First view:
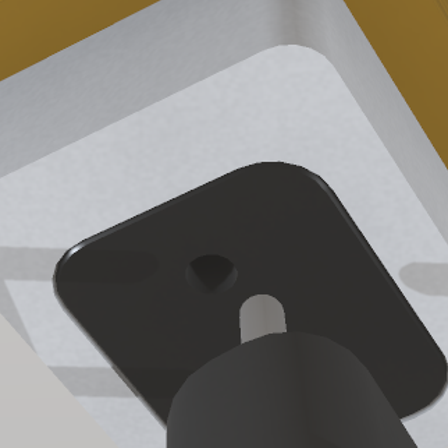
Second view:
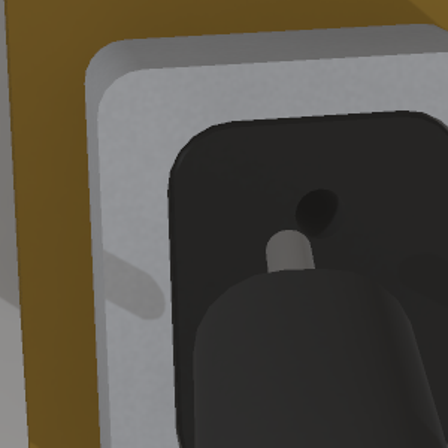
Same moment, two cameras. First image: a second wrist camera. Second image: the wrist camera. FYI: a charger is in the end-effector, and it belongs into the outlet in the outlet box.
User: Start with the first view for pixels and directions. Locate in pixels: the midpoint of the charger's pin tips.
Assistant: [309, 383]

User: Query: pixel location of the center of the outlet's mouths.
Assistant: [256, 333]

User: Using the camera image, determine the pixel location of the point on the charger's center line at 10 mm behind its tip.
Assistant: [317, 442]

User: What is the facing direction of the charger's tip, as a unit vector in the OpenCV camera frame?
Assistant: [-0.02, -0.32, 0.95]

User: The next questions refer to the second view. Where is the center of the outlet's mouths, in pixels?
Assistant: [322, 300]

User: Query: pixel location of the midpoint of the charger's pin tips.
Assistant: [288, 333]

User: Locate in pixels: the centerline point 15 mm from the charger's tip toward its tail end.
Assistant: [301, 423]

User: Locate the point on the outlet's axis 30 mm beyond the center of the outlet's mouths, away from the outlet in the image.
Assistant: [402, 417]

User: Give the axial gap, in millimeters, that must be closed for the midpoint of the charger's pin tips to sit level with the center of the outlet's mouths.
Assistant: 9.7 mm

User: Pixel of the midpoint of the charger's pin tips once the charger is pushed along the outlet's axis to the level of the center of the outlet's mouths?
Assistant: [269, 300]

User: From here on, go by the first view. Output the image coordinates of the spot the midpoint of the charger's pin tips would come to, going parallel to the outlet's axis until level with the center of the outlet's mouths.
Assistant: [304, 316]

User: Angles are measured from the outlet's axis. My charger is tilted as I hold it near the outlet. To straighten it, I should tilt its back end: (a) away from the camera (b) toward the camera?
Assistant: a

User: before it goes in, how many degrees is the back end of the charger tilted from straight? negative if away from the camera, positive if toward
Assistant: +13°

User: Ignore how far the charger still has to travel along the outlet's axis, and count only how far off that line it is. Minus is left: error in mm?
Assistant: 5.2 mm

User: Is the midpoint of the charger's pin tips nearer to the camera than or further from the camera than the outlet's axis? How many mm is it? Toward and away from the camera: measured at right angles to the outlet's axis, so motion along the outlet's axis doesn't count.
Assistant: nearer, 2.1 mm

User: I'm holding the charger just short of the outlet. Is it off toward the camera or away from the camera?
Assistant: It's off toward the camera.

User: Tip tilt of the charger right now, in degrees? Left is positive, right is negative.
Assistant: +2°
